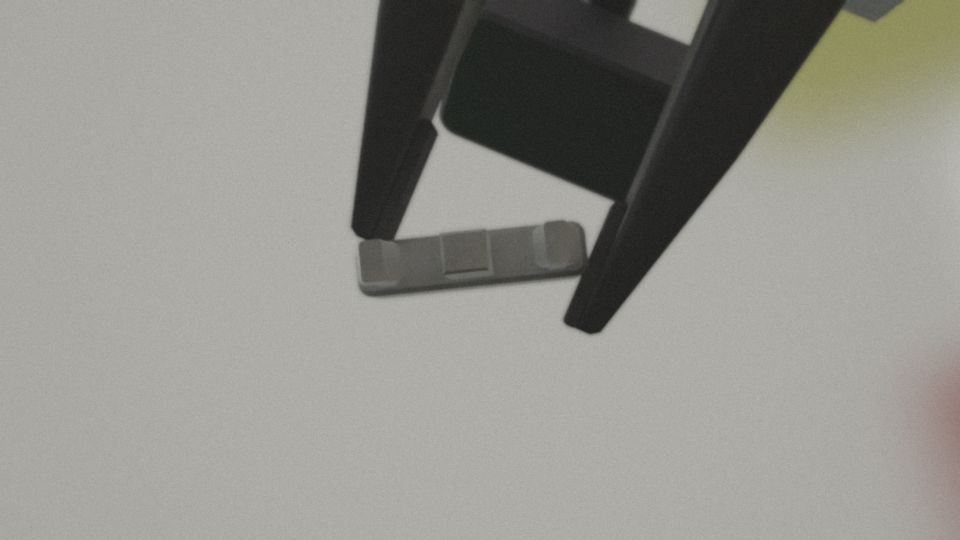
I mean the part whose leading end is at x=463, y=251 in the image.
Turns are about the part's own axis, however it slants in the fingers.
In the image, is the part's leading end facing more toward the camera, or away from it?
toward
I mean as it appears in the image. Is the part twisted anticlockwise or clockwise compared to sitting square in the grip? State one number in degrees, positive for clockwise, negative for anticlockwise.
-29
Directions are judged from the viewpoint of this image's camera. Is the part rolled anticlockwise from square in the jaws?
yes
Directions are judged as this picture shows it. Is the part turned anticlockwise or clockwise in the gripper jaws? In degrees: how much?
anticlockwise, 29°
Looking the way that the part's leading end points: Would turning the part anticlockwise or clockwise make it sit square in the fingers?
anticlockwise
